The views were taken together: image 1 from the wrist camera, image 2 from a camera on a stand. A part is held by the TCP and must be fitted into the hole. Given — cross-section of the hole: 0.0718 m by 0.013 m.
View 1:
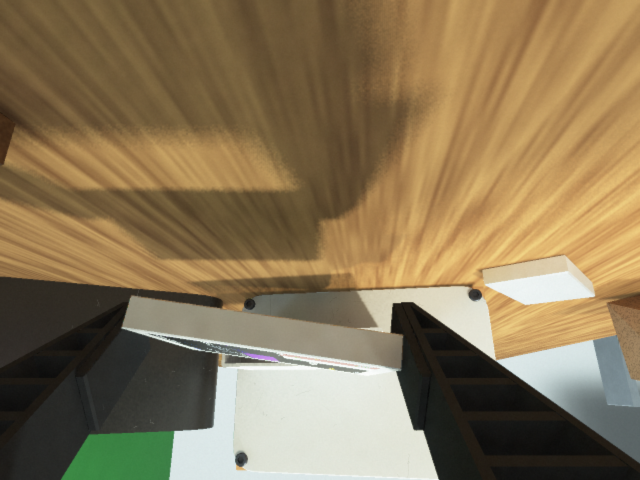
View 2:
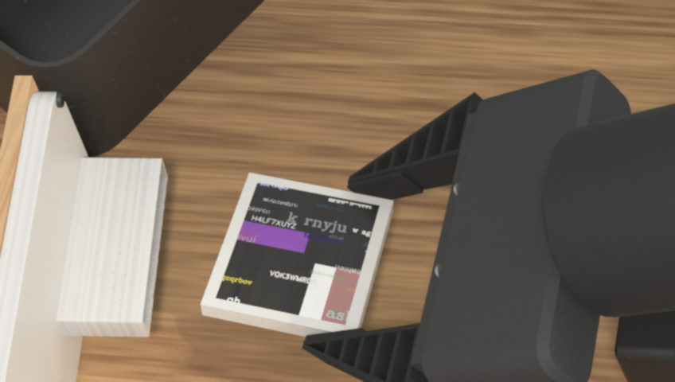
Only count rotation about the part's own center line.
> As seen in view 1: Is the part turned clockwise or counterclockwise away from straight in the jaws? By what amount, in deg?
Clockwise, 8.2°
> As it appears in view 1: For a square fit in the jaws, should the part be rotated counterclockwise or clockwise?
Counterclockwise
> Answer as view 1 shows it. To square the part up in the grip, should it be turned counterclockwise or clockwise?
Counterclockwise
